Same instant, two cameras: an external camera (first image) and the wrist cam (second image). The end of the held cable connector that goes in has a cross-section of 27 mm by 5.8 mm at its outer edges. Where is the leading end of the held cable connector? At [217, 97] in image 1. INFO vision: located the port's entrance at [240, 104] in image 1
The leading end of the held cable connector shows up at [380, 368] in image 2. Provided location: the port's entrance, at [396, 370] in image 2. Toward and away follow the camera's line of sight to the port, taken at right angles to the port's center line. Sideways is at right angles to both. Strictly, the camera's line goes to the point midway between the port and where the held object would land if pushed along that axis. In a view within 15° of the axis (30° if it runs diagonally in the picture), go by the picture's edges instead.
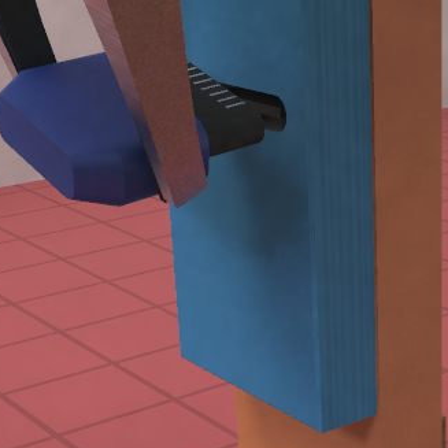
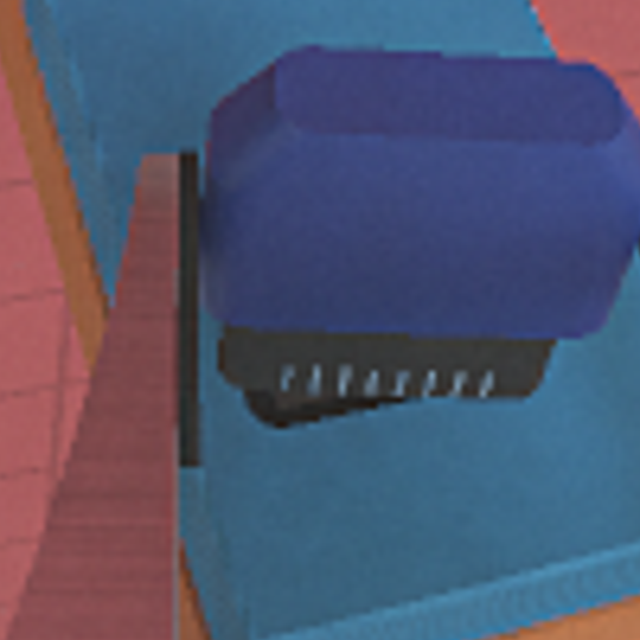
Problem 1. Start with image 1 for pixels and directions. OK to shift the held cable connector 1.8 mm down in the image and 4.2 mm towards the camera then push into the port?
Not yet. That move goes the wrong way. Tilt the held cable connector's tail end 5 degrees up in the image, pivoting on its leading end. Turn it 17 degrees counterclockwise, as seen from its tail end. Shift the held cable connector 1.8 mm down in the image and 4.2 mm away from the camera. Then slide it straight in.
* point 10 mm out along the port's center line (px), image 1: [190, 112]
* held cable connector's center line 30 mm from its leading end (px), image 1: [52, 141]
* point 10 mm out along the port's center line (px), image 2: [420, 311]
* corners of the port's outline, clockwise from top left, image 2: [236, 371], [525, 309], [550, 368], [258, 434]
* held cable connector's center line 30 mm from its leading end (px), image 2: [442, 126]
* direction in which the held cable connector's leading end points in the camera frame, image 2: [-0.07, 0.68, 0.73]
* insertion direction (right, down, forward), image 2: [-0.10, 0.61, 0.78]
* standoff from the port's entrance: 6.7 mm
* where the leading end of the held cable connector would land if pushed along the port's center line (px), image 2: [366, 406]
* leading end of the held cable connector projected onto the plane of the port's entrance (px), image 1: [251, 92]
